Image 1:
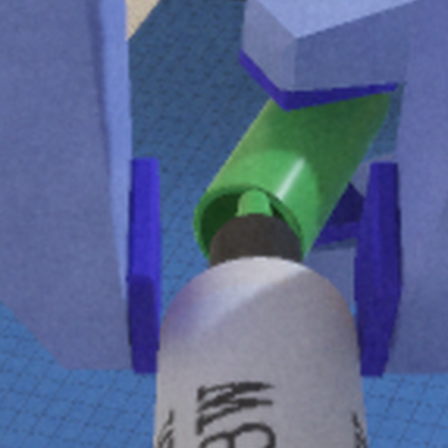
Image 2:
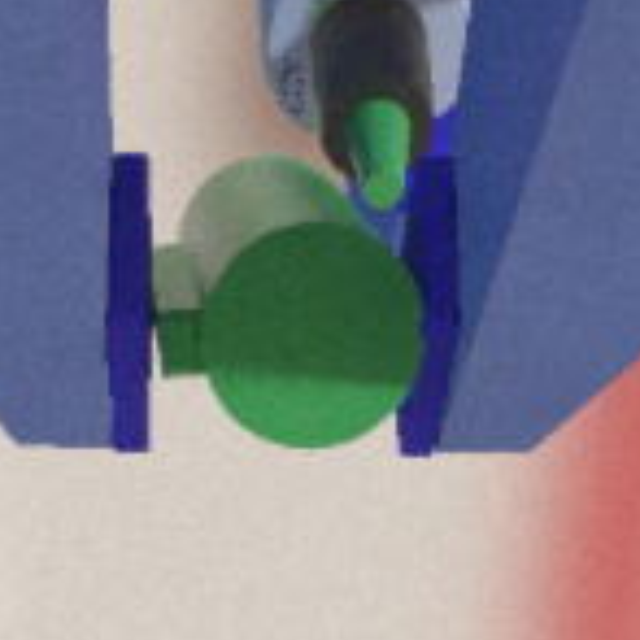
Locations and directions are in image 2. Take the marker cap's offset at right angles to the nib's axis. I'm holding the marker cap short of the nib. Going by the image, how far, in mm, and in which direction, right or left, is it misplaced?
8.6 mm, left
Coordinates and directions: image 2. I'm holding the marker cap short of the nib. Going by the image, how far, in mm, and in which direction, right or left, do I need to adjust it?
8.6 mm, right
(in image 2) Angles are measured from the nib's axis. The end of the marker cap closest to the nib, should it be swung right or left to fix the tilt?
It should be swung right.
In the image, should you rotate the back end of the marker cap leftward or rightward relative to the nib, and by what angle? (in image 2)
Leftward, 6°
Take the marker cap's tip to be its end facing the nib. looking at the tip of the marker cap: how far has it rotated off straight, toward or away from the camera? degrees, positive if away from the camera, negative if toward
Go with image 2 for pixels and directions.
+21°
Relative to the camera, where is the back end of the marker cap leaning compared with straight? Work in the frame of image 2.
Toward the camera
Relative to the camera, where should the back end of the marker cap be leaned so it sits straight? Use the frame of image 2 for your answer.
Away from the camera
